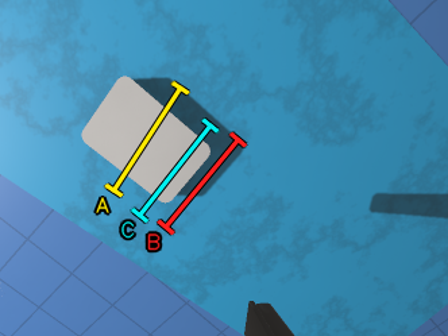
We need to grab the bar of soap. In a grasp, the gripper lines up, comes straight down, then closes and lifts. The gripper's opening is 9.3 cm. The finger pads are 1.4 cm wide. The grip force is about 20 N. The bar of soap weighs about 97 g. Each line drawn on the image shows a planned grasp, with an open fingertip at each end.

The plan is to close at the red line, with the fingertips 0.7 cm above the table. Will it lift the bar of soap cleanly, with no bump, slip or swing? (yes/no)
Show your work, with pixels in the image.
Open fingertips: (165, 227) and (238, 139)
Way in: clear.
Between the pads: nothing. They close 0.8 cm to the side of it.
Answer: no
